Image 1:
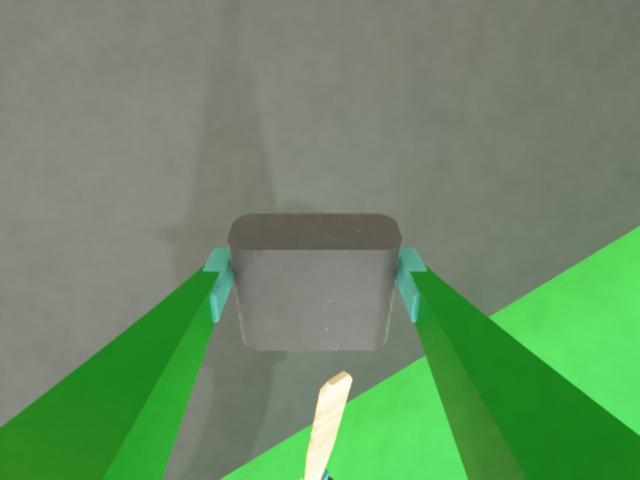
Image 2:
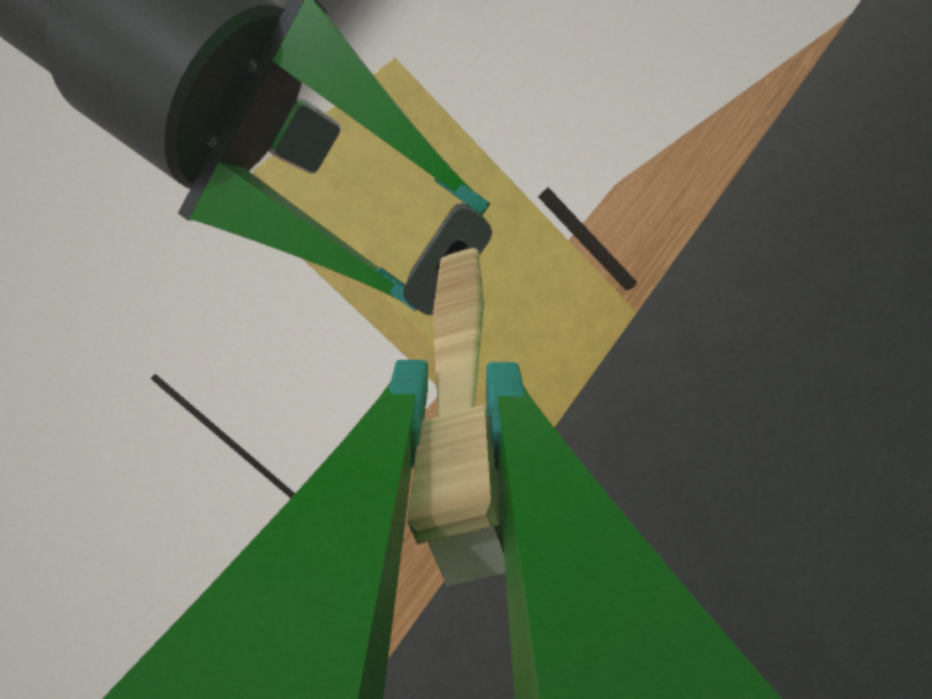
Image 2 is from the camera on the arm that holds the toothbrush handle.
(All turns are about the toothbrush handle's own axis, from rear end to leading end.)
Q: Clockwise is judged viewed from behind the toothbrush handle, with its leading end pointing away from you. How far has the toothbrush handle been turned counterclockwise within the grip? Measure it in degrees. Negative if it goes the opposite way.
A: +19

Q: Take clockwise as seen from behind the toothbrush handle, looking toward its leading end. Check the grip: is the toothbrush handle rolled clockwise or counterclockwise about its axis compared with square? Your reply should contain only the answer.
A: counterclockwise

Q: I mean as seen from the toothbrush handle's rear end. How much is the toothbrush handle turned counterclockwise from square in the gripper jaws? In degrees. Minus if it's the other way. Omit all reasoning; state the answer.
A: +19

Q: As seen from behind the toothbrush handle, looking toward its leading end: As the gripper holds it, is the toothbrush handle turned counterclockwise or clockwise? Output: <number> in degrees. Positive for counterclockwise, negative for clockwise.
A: +19
